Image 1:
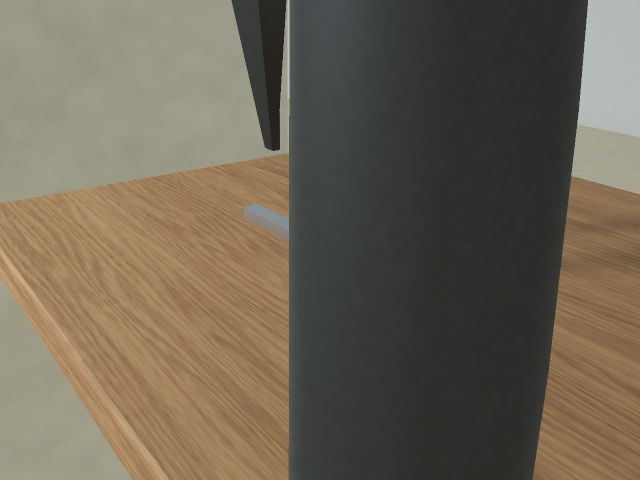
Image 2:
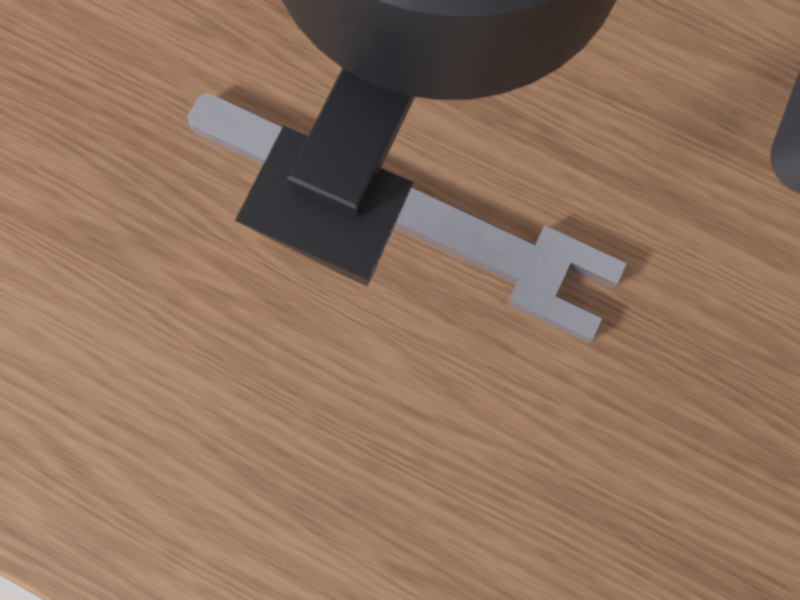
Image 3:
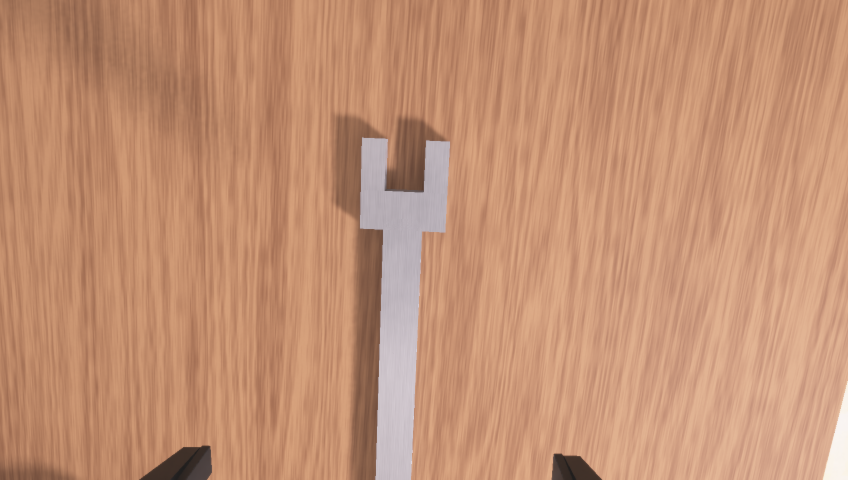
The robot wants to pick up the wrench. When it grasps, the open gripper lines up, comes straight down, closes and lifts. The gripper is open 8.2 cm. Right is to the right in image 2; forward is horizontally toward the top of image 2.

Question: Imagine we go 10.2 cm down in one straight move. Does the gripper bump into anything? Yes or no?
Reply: Yes
